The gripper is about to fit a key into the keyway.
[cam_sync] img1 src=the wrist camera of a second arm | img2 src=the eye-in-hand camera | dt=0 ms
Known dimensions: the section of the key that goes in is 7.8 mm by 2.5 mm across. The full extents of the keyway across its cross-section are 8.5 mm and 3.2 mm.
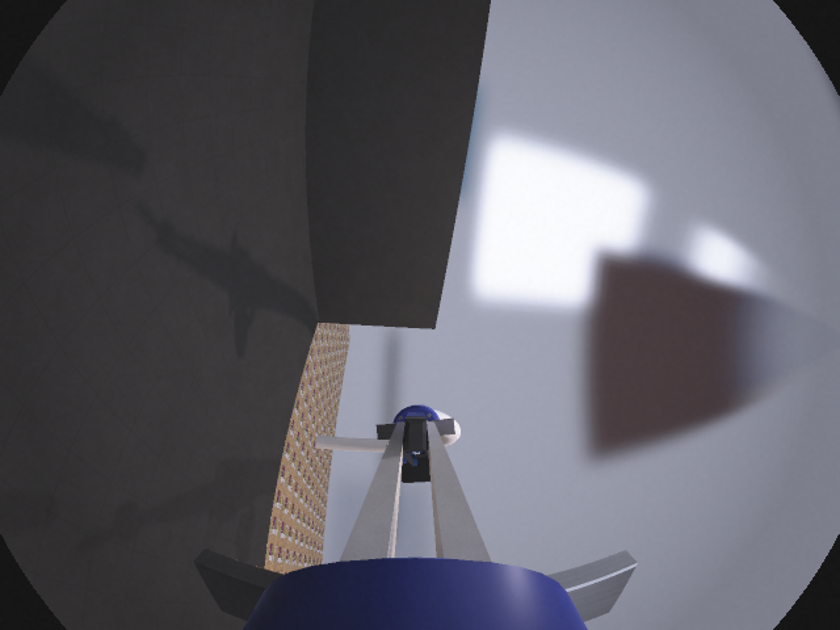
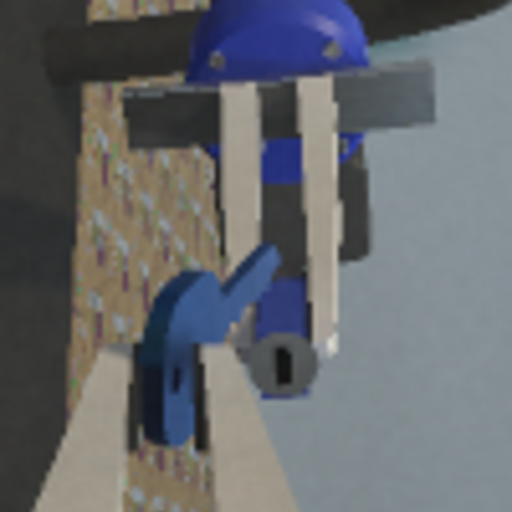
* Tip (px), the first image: (415, 461)
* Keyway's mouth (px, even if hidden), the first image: (415, 424)
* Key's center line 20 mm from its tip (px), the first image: (407, 454)
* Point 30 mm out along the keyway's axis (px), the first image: (415, 420)
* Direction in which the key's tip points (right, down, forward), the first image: [0.28, -0.22, -0.93]
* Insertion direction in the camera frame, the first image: [0.01, -0.27, -0.96]
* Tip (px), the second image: (271, 258)
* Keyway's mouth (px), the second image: (283, 365)
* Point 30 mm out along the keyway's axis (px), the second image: (279, 429)
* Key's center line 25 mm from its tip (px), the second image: (226, 310)
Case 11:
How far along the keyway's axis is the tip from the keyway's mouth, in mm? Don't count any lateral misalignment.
Unclear from this far: about 5 to 28 mm. A closer look would help.
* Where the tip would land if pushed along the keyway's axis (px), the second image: (272, 243)
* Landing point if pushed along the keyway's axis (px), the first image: (415, 465)
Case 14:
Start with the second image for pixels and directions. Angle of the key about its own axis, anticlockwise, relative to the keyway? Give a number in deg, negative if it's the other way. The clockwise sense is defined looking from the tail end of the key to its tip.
-6
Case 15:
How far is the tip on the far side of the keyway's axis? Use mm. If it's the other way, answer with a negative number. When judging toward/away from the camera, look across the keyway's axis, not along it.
-25
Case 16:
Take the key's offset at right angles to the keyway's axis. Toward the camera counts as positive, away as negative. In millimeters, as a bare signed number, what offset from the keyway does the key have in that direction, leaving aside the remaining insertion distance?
25
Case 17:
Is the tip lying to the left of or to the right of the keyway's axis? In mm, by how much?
3 mm left
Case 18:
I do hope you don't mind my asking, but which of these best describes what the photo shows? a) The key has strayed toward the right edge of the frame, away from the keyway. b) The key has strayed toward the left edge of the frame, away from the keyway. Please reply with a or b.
b
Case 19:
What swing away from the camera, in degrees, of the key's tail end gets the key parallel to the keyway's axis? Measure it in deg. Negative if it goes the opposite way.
-5
